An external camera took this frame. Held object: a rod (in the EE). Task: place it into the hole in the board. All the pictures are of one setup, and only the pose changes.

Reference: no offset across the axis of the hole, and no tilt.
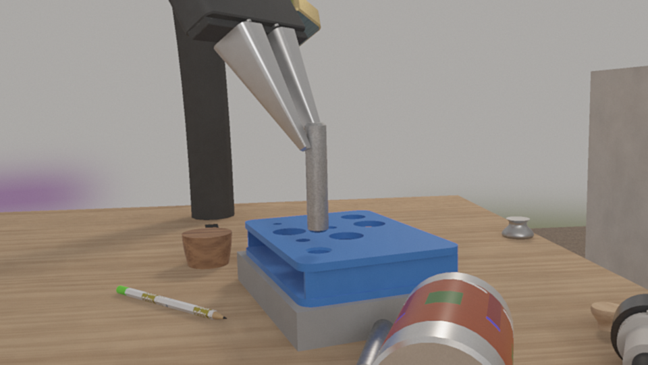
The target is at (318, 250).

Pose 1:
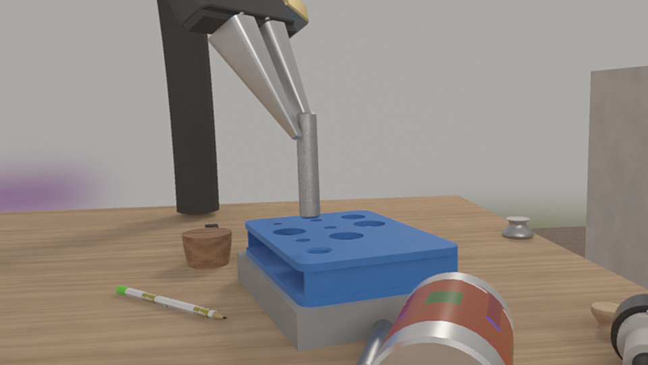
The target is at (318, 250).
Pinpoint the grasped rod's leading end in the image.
(310, 218)

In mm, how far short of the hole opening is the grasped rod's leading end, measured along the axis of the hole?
21.5 mm

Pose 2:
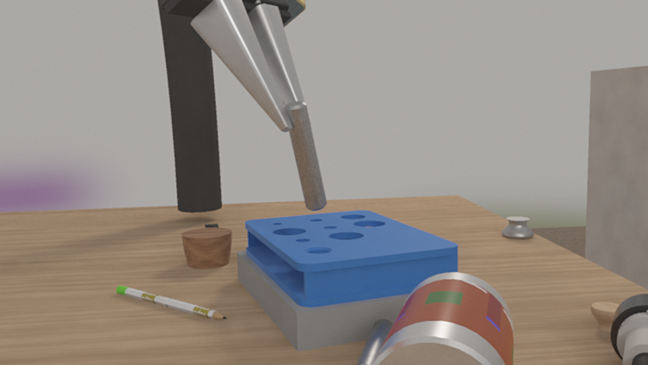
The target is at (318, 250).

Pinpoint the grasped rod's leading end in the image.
(316, 207)

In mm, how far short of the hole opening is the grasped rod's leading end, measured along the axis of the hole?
31.6 mm

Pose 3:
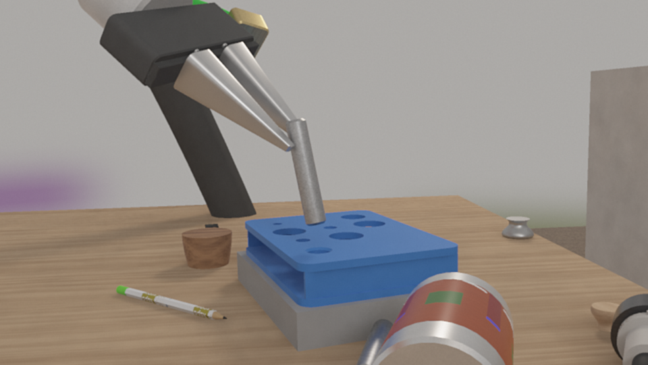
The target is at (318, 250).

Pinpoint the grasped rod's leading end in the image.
(316, 224)

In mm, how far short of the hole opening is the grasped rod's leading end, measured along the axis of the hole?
17.6 mm

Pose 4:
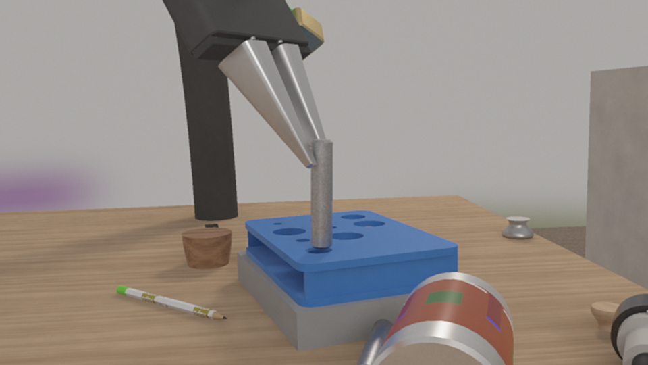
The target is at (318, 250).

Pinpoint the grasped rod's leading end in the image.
(321, 247)

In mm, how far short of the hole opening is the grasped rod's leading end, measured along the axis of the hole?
2.5 mm

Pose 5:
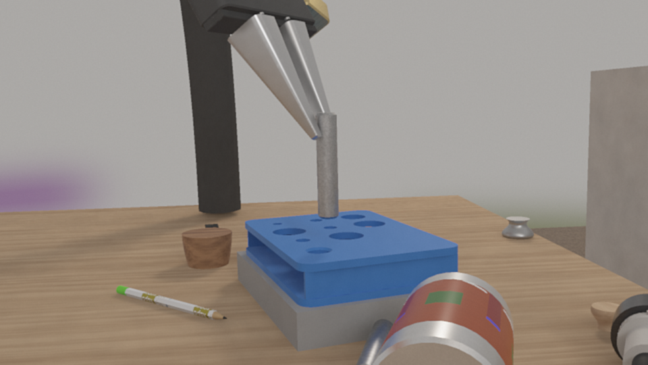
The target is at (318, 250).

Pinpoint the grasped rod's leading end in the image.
(328, 217)

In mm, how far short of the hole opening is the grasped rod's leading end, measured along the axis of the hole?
20.9 mm

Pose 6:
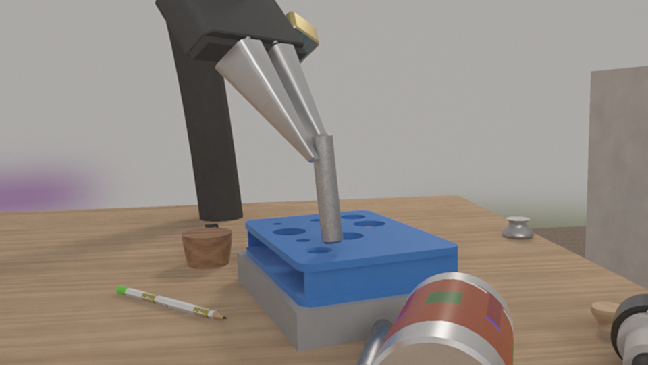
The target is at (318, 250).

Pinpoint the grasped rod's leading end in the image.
(332, 242)

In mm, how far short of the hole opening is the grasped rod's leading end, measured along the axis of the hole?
6.9 mm

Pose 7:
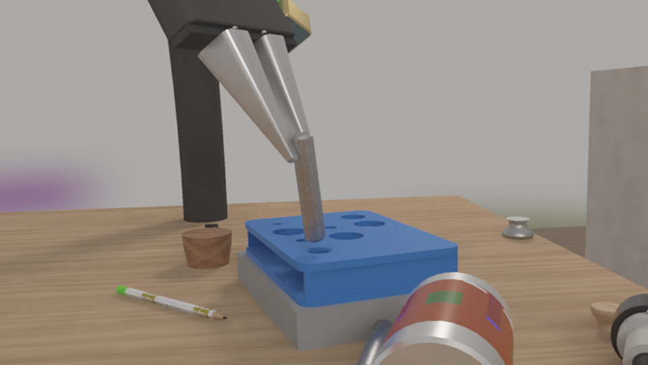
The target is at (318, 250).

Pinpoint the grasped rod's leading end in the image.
(315, 238)

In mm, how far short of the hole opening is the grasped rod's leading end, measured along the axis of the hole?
9.2 mm
